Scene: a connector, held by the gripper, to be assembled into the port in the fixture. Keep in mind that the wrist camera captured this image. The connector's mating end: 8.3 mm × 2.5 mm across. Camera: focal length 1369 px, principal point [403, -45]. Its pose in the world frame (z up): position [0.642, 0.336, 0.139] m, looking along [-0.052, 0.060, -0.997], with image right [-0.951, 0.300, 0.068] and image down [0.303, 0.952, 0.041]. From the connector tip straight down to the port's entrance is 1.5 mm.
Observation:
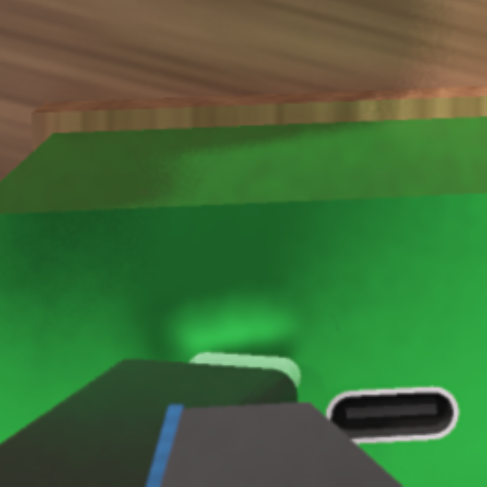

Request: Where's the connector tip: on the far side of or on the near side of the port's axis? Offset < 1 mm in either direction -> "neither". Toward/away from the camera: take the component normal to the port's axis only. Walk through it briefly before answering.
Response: Tip at [246, 371], port at [392, 415]
Gap along the axis ≈ 1.5 mm
Pushed straight in, it lands at [247, 364]
Its miss has a component of 56.5 px to the near side
Scale that way ≈ 13.6 px/mm
Offset = 56.5 / 13.6 = 4.2 mm
Answer: Near side

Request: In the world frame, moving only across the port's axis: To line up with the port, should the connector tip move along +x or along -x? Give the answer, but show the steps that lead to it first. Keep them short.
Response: Move right ≈ 10.4 mm, along [-0.96, 0.28, 0.00]
Move to the far side ≈ 4.2 mm, along [0.28, 0.96, 0.00]
x: 10.4 × -0.96 + 4.2 × 0.28 = -8.8 mm
Answer: -x

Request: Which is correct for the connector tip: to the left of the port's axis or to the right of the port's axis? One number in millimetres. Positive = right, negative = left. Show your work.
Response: Tip at [246, 371], port at [392, 415]
Gap along the axis ≈ 1.5 mm
Pushed straight in, it lands at [247, 364]
Its miss has a component of 143.6 px left
Scale that way ≈ 13.83 px/mm
Offset = 143.6 / 13.83 = 10.4 mm
Answer: -10.4

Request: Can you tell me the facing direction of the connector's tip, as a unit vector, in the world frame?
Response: [-0.32, 0.10, -0.94]

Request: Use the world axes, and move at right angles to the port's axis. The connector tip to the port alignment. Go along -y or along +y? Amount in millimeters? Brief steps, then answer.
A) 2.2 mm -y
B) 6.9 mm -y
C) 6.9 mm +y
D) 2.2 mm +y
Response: Move right ≈ 10.4 mm, along [-0.96, 0.28, 0.00]
Move to the far side ≈ 4.2 mm, along [0.28, 0.96, 0.00]
y: 10.4 × 0.28 + 4.2 × 0.96 = 6.9 mm
Answer: C

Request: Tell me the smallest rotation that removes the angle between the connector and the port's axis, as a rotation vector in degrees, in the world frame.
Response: [-6, -19, 0]

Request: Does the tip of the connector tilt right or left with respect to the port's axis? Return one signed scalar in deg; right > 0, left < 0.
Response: 20

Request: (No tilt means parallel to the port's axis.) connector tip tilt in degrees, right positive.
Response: 20

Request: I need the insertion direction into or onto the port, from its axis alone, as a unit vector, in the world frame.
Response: [0.00, 0.00, -1.00]

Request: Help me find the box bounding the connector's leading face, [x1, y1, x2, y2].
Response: [193, 351, 301, 391]

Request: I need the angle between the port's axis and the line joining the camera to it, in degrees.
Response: 21°

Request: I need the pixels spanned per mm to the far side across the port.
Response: 13.5

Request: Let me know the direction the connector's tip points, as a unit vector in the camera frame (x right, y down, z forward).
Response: [0.27, -0.04, 0.96]

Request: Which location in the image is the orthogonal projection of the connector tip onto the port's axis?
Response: [393, 422]
